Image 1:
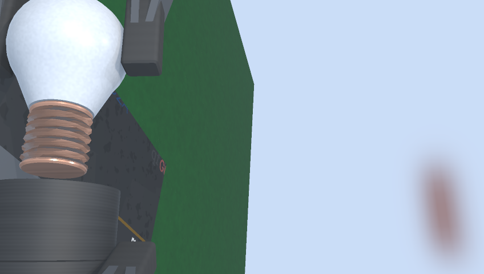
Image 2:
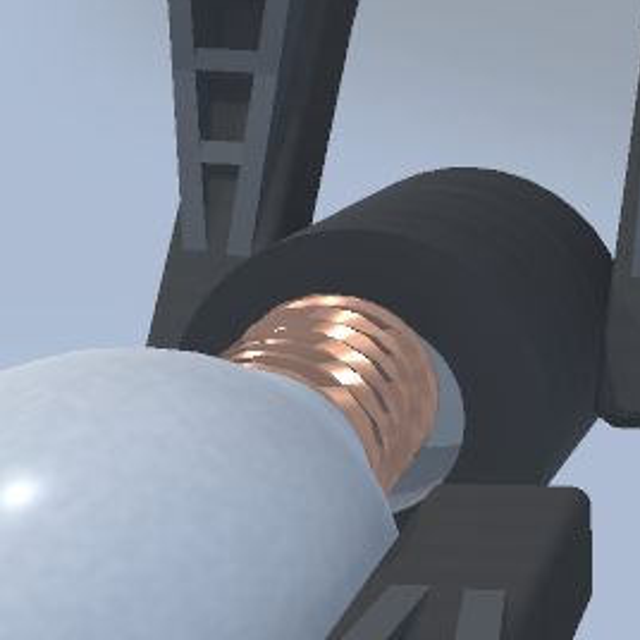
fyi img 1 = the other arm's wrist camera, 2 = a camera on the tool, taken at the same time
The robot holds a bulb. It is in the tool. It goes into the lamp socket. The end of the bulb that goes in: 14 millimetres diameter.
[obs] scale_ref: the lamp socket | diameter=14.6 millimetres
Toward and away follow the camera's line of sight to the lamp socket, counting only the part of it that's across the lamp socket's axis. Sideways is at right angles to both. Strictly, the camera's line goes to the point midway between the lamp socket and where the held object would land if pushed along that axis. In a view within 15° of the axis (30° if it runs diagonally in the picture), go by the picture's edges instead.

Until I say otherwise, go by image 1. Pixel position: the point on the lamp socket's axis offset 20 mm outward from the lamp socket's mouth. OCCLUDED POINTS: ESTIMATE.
(69, 105)
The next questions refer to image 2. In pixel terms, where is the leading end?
(340, 387)
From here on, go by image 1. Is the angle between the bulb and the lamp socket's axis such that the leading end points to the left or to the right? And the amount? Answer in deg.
0°
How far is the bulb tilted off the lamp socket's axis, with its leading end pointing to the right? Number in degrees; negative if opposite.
0
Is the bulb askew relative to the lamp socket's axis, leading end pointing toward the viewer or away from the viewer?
Toward
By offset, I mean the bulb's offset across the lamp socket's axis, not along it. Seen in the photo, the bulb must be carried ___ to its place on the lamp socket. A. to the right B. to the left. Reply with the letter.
A
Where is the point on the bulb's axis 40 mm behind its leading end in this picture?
(75, 19)
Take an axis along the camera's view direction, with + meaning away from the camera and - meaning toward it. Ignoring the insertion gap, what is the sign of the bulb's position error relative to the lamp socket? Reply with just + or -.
-
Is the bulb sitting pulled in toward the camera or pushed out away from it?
Pulled in toward the camera, 3 mm.
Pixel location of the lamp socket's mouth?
(58, 189)
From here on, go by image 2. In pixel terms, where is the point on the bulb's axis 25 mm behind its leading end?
(163, 573)
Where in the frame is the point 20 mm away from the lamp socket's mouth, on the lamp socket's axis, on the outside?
(224, 530)
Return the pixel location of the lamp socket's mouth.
(360, 416)
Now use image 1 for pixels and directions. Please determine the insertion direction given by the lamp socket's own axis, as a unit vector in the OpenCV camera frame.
[0.00, 0.96, -0.28]
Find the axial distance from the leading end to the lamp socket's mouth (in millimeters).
3 mm
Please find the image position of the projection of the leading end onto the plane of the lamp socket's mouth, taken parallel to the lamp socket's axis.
(51, 186)
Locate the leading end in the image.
(53, 171)
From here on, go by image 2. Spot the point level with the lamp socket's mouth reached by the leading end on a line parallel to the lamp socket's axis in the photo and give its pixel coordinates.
(360, 371)
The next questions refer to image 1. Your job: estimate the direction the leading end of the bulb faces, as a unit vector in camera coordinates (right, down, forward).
[0.03, 0.93, -0.36]
